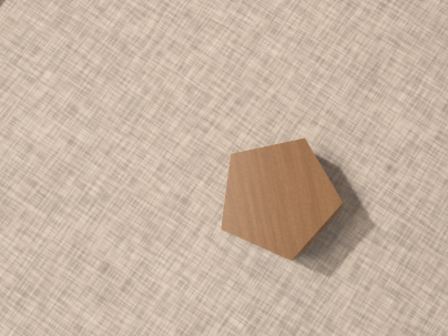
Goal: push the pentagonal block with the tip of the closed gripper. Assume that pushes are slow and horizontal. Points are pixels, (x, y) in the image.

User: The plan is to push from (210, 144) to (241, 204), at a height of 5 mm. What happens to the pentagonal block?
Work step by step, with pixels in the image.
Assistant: In the image, it goes mostly down.
The center of mass is at (282, 199).
The push's line passes left of the center of mass.
Pushing down, left of the center of mass, turns it counterclockwise.
Answer: It slides, and turns counterclockwise by about 20° (seen from above).
